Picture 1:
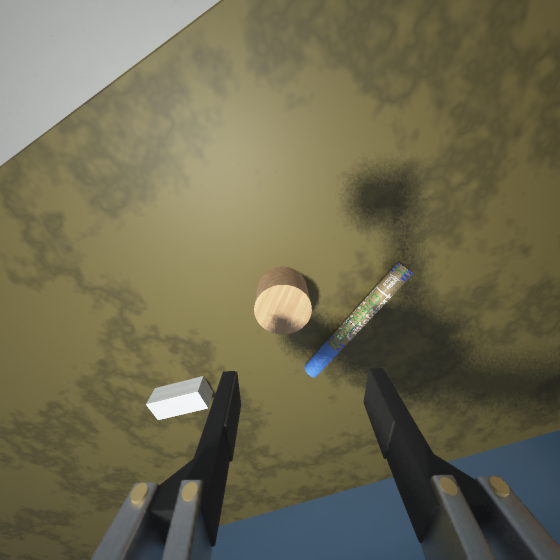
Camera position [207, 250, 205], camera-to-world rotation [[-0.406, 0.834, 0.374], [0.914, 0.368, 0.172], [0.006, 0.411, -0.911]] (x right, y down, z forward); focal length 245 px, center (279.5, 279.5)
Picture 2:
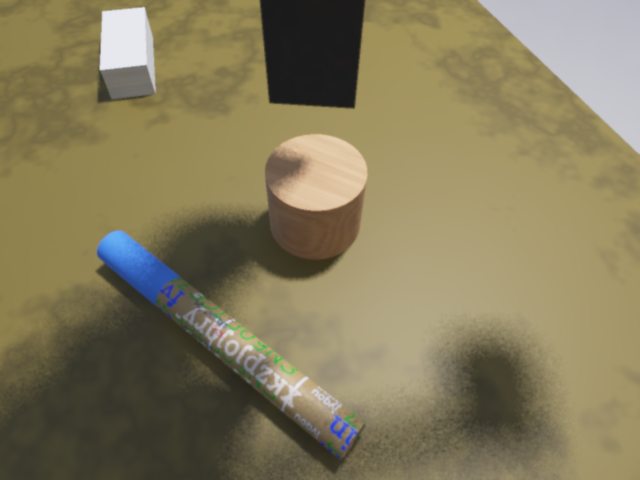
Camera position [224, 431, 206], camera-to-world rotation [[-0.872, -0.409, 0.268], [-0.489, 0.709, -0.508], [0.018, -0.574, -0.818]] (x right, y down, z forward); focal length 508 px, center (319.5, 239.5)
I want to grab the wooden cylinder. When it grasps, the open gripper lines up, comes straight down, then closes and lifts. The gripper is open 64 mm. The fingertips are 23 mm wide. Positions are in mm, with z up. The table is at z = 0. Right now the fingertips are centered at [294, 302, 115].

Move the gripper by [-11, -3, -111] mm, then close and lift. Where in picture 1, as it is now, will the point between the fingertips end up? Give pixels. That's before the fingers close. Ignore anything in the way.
[294, 278]

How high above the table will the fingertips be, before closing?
3 mm

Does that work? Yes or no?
No

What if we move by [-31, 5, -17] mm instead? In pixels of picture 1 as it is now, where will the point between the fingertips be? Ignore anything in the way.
[334, 323]

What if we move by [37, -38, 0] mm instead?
[208, 412]
